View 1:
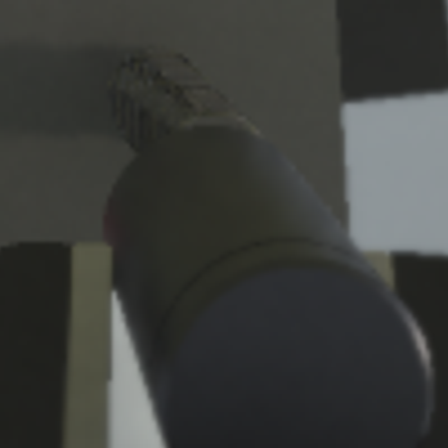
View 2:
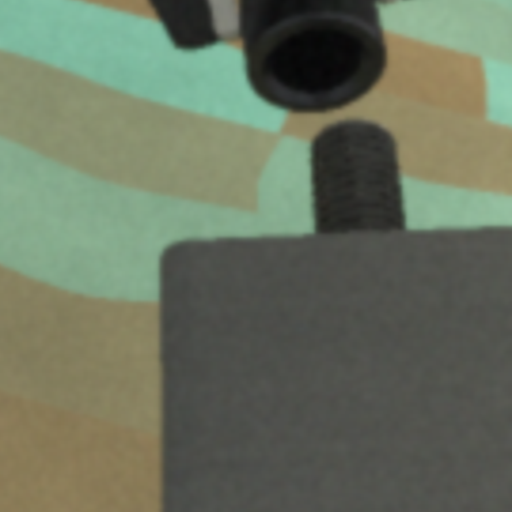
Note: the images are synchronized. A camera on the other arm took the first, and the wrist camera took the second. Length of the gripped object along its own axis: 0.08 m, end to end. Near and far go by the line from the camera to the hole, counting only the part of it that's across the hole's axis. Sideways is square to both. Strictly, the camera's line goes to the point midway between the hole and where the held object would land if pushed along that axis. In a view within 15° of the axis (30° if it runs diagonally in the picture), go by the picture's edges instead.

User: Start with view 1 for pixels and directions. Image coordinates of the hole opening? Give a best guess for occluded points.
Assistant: x=207, y=229
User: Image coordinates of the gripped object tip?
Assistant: x=215, y=168
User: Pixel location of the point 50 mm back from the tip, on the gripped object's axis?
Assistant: x=99, y=26
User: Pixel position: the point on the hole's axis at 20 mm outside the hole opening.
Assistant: x=163, y=145
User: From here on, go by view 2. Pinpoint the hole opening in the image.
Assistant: x=316, y=67
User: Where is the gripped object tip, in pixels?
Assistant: x=352, y=145
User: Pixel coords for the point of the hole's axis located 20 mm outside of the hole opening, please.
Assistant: x=342, y=234
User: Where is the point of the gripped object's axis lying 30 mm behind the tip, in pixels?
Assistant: x=379, y=440
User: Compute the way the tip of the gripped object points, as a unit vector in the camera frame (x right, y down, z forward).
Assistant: [-0.01, -0.76, 0.65]
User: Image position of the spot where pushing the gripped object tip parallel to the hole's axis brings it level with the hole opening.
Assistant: x=340, y=73
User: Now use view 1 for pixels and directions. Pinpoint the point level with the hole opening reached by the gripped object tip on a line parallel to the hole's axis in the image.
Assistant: x=240, y=209
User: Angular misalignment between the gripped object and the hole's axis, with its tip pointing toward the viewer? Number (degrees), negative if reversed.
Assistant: -2
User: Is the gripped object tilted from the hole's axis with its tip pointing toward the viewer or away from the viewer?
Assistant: Away
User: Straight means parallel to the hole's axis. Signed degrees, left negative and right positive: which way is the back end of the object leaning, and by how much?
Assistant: -3°
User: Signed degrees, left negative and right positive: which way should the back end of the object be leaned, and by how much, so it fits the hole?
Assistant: +3°
